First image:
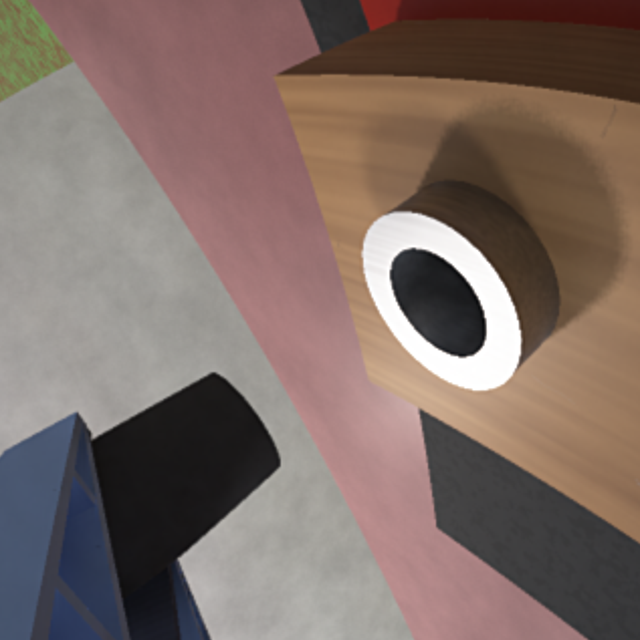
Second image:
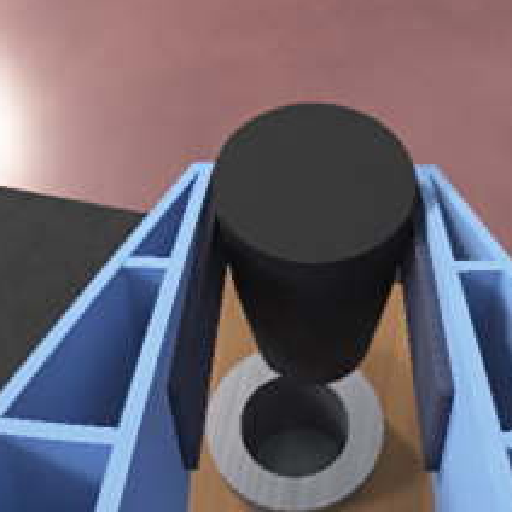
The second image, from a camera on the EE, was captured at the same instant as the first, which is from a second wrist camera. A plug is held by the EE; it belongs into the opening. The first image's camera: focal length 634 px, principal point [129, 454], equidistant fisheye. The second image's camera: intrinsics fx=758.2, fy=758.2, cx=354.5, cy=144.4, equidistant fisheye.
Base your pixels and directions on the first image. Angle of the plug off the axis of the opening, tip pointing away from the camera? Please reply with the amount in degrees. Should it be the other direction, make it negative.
-3

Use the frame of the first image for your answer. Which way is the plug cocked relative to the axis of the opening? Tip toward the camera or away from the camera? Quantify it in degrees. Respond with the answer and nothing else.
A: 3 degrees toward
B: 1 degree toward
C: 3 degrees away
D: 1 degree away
A

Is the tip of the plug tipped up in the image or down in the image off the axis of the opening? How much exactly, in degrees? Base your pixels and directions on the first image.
2 degrees down

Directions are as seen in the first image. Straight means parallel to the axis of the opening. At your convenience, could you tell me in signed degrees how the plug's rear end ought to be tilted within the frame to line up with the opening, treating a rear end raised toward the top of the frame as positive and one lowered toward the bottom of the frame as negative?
-2°
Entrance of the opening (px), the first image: [436, 304]
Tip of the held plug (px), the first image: [244, 421]
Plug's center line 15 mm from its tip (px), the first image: [165, 477]
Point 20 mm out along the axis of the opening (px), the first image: [362, 365]
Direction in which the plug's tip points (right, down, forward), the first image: [0.82, -0.58, 0.05]
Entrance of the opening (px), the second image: [294, 425]
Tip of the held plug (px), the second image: [313, 333]
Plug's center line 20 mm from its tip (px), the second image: [313, 266]
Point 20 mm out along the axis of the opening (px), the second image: [291, 394]
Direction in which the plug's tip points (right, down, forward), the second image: [-0.05, 0.66, 0.75]
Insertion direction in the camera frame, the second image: [-0.04, 0.61, 0.79]
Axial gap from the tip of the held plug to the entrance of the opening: 42.3 mm
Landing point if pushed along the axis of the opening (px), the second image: [314, 413]
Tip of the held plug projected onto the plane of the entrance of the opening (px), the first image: [420, 283]

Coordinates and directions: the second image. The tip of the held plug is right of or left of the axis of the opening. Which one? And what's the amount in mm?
4.1 mm right

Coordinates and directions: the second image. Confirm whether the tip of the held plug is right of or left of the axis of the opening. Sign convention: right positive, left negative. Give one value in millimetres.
4.1
